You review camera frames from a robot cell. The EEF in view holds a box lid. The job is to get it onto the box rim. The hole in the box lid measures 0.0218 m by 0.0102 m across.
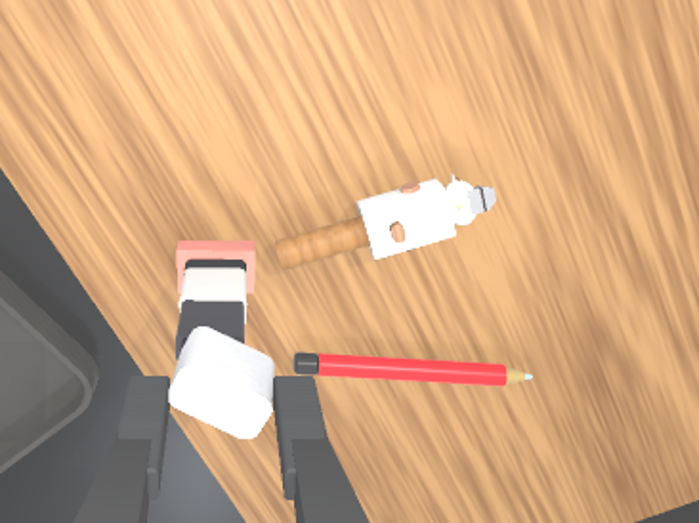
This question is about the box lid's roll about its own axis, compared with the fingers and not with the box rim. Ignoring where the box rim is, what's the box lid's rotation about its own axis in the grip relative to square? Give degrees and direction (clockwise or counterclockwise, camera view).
25.8° clockwise

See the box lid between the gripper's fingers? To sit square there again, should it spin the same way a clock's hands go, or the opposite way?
It should spin the opposite way to a clock's hands, by 25.8°.

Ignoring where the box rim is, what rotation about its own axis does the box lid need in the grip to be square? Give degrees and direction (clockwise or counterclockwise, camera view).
25.8° counterclockwise

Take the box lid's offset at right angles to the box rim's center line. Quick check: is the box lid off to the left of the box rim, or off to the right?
It's off to the right.

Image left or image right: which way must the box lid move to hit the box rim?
Image left

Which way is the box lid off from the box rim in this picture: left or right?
right

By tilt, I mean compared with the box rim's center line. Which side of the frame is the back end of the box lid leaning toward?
Left

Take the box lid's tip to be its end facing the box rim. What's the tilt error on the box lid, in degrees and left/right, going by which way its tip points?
5.0° right

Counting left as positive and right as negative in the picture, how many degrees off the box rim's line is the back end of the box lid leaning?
5.0°

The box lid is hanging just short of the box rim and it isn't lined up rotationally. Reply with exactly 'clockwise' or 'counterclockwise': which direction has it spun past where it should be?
clockwise

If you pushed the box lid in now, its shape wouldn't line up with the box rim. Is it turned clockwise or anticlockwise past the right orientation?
It's turned clockwise past it.

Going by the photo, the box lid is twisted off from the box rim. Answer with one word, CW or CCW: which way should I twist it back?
CCW
